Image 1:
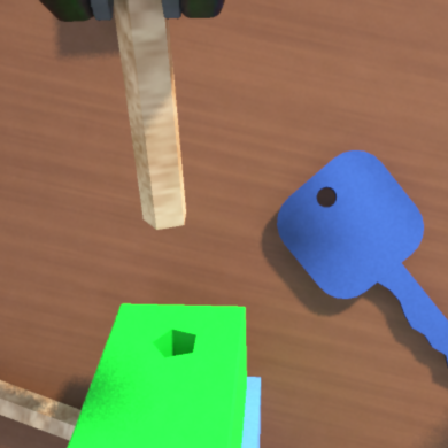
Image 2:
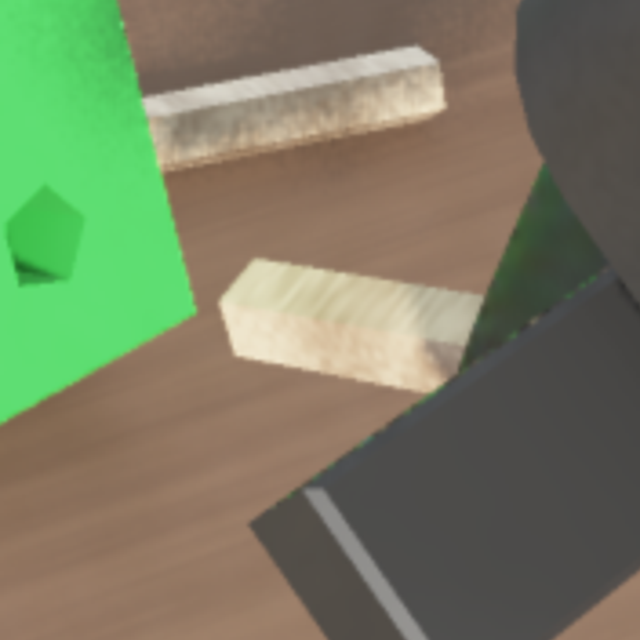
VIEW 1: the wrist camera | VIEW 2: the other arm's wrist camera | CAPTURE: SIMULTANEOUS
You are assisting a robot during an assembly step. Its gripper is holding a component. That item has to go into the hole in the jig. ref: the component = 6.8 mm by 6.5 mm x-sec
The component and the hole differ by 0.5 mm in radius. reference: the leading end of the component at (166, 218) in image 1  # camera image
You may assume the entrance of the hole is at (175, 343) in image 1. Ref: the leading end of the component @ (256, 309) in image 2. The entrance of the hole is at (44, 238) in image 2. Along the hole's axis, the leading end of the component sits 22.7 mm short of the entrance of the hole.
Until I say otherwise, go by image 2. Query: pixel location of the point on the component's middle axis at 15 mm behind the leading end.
(410, 336)
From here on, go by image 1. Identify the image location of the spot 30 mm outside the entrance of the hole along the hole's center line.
(156, 181)
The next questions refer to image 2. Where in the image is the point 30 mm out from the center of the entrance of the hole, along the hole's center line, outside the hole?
(323, 285)
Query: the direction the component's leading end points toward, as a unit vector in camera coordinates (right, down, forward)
[-0.62, -0.10, 0.78]
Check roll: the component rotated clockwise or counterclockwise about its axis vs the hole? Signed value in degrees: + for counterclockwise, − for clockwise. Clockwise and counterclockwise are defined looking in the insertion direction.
4
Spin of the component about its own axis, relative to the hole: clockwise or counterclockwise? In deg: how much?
counterclockwise, 4°
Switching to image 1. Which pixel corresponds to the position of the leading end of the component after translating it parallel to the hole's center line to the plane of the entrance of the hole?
(179, 333)
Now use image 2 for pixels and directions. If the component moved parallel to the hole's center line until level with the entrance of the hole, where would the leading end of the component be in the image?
(50, 272)
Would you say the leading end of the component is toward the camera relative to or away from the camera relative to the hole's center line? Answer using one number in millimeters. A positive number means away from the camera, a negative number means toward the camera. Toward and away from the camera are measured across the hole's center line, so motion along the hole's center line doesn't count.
1
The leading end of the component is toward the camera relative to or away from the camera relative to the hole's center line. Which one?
away
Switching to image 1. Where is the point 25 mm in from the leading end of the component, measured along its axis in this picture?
(146, 42)
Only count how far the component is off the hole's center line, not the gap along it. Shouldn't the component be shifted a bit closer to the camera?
Yes
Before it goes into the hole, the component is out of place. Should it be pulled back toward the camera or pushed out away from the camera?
Pulled back
